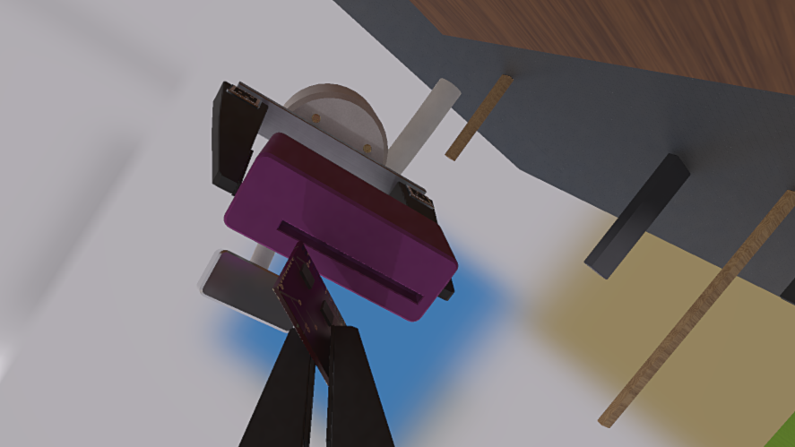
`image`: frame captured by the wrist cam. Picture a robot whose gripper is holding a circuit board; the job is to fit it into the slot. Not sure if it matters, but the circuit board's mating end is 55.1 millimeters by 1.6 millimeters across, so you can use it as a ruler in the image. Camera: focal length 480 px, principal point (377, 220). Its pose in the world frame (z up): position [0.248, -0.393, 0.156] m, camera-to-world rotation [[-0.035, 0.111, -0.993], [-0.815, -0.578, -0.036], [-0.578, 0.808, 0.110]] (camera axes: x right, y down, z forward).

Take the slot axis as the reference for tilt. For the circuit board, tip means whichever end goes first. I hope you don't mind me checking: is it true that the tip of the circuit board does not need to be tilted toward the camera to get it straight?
No

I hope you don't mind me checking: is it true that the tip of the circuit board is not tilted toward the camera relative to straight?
Yes

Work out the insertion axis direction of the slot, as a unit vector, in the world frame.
[-0.96, 0.22, -0.16]

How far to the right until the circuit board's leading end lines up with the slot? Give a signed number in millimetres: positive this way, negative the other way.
5.8

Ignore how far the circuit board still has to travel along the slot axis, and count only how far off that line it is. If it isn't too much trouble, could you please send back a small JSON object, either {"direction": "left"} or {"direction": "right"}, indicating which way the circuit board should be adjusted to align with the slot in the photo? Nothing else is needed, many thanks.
{"direction": "right"}

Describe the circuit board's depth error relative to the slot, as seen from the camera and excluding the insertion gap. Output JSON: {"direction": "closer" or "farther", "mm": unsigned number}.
{"direction": "farther", "mm": 14.5}

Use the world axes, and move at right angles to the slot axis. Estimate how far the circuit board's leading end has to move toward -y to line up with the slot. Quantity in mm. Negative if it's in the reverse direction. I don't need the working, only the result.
-2.8

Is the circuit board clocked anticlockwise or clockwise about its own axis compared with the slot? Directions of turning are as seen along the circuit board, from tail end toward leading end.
clockwise

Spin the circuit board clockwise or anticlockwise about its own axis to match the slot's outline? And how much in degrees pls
33° anticlockwise

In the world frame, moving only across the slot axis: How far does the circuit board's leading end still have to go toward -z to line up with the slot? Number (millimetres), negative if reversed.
15.0

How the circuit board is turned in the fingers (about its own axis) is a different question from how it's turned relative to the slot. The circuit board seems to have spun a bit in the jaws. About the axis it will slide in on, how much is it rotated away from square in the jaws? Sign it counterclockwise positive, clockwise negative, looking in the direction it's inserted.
26°

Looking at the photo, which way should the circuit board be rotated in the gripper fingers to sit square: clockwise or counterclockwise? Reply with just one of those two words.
clockwise

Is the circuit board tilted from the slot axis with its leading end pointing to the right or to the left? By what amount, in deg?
5° right

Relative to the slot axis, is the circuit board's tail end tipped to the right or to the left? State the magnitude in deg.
5° left
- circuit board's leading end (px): (335, 309)
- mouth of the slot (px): (353, 264)
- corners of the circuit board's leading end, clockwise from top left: (298, 243), (302, 242), (370, 369), (366, 370)
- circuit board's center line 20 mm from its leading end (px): (328, 340)
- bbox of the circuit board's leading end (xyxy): [298, 242, 370, 370]
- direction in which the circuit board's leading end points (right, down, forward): [0.03, -0.31, 0.95]
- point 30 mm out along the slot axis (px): (354, 310)
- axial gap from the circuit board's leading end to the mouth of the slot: 5.9 mm
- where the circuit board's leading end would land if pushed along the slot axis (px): (336, 300)
